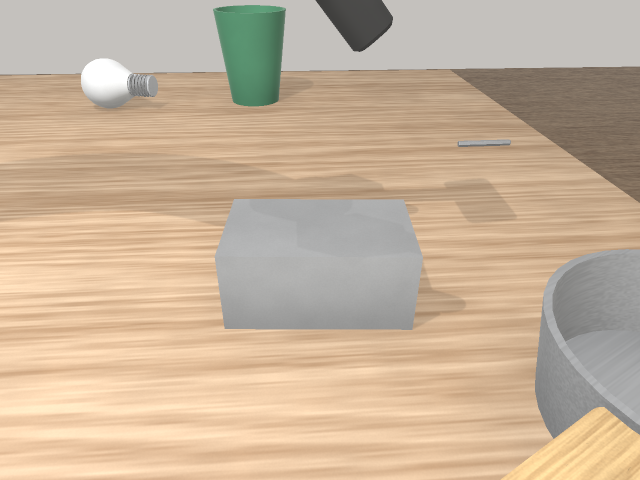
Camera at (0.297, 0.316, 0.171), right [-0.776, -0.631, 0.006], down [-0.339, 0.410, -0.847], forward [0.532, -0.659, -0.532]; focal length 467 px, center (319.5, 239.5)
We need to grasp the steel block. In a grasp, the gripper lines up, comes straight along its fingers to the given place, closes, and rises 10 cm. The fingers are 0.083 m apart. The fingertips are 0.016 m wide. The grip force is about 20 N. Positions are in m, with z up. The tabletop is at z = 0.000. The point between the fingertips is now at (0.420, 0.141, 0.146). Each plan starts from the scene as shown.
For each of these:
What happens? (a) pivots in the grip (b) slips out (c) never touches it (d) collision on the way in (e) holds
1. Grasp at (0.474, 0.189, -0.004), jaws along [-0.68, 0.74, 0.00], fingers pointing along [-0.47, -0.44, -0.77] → d
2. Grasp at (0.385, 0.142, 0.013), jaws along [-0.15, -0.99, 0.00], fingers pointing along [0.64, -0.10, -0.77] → b
